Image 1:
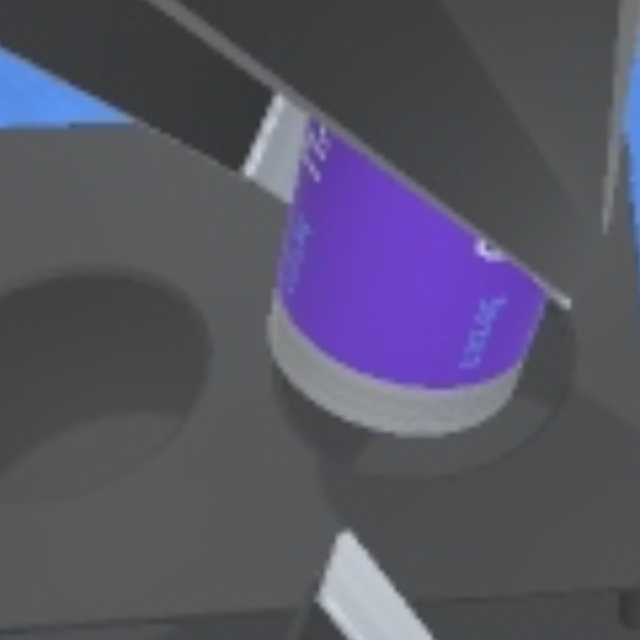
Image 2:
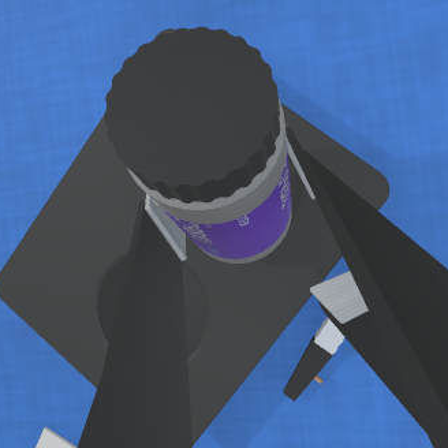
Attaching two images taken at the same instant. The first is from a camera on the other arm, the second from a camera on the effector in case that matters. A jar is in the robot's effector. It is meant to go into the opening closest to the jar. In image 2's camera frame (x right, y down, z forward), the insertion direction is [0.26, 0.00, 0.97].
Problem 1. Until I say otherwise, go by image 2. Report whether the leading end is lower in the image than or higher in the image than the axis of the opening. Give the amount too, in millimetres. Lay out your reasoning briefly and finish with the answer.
Leading end at (238, 211), opening at (236, 192)
Gap along the axis ≈ 7.3 mm
Pushed straight in, it lands at (242, 208)
Its miss has a component of 16.8 px toward the bottom of the picture
Scale that way ≈ 2.69 px/mm
Offset = 16.8 / 2.69 = 6.2 mm
So: lower, 6.2 mm
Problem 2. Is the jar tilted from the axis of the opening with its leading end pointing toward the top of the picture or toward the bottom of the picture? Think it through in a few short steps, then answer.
Leading end at (238, 211)
50 mm back along its center line: (216, 164)
If it were straight, that would be at (202, 232)
The difference has a component of 66.8 px toward the top of the picture
At about 3.74 px/mm, that's 66.8 / 3.74 = 17.9 mm
Its back end leans asin(17.9 / 50) = 21° that way, so its leading end points toward the bottom of the picture
So: down
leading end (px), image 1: (394, 354)
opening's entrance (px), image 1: (426, 355)
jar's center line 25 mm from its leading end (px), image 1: (430, 225)
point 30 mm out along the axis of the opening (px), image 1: (401, 223)
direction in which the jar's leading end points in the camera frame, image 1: [-0.33, 0.72, 0.62]
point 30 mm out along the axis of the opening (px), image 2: (218, 199)
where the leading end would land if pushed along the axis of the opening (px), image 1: (401, 383)
